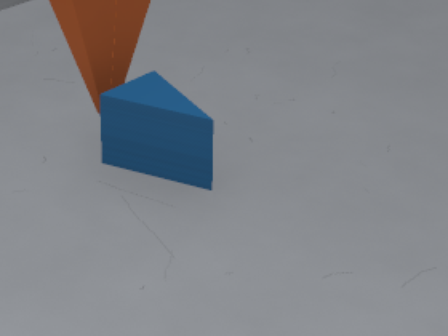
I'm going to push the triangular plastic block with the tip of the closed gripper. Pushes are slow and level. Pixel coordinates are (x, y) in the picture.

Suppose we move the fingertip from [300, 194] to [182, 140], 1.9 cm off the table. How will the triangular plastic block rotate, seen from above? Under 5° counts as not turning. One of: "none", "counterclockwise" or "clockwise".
none
